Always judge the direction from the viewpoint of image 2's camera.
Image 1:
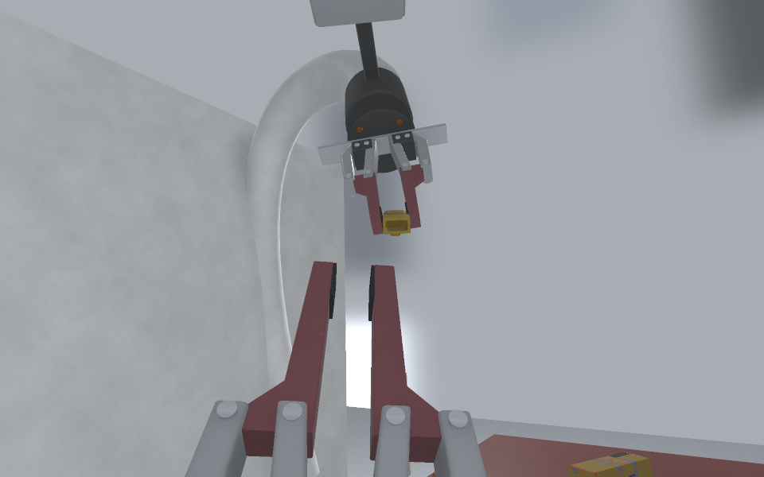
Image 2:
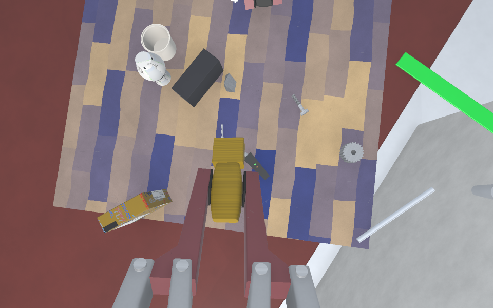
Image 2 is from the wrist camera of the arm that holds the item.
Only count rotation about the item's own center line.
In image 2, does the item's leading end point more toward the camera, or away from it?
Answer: away
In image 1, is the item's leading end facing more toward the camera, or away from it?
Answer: toward
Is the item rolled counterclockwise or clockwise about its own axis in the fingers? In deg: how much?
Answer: 8° counterclockwise
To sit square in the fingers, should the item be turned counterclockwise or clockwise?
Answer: clockwise
